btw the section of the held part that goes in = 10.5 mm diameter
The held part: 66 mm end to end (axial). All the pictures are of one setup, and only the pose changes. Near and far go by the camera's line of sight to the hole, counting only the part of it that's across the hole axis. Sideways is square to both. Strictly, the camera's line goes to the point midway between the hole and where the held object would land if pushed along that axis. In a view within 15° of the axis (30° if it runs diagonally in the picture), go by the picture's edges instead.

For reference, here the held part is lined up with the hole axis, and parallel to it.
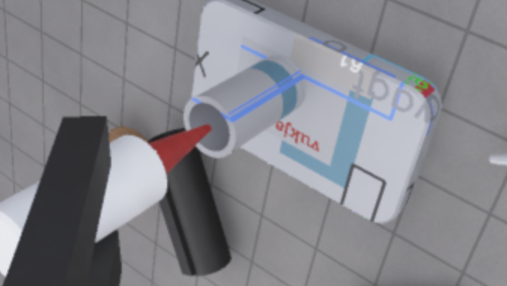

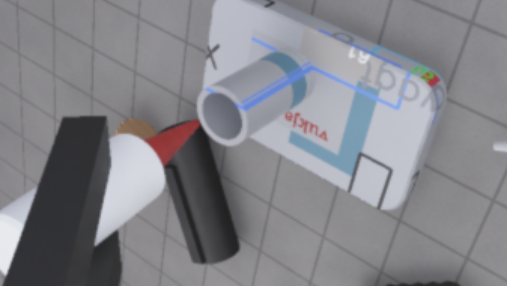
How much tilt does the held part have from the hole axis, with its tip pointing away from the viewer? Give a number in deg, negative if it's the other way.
4
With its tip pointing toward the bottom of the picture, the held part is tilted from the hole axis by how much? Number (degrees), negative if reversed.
-4

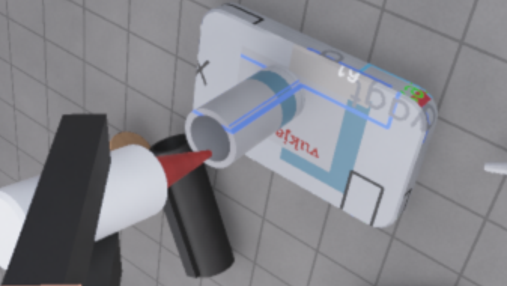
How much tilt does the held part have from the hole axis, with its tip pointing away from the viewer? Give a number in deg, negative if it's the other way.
7
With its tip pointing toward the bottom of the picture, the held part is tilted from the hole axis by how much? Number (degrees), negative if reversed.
9

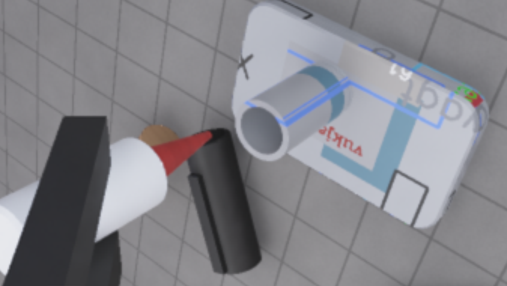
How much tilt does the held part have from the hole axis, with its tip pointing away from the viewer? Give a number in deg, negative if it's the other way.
1
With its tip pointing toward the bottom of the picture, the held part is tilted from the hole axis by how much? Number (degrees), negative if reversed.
2

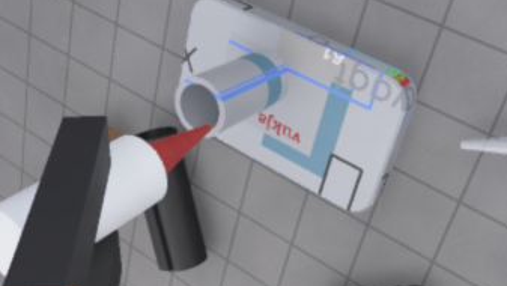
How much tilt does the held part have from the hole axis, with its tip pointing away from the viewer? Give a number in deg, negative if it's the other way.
-5
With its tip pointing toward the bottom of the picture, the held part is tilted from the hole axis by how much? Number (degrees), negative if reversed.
-3

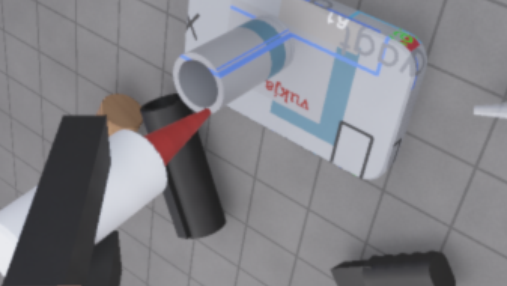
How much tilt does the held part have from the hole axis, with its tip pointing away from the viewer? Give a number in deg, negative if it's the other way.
-3
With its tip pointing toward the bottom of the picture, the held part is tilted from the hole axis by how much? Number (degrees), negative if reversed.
-4

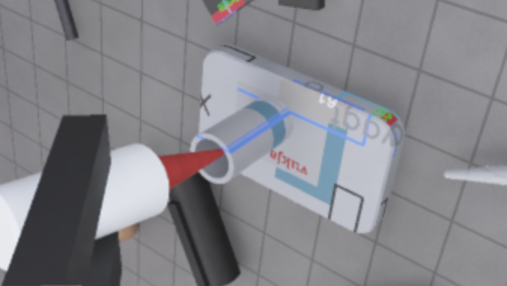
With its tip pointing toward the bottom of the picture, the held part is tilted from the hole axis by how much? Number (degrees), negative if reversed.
10

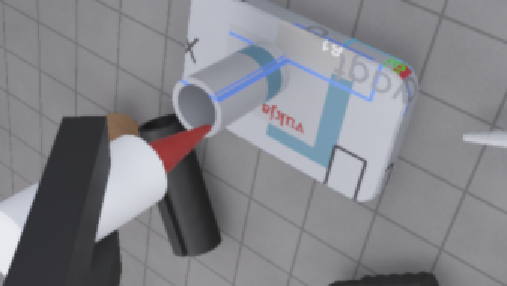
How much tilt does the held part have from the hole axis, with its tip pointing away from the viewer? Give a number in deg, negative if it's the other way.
0
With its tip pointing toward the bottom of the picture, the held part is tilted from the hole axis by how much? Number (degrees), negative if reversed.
0
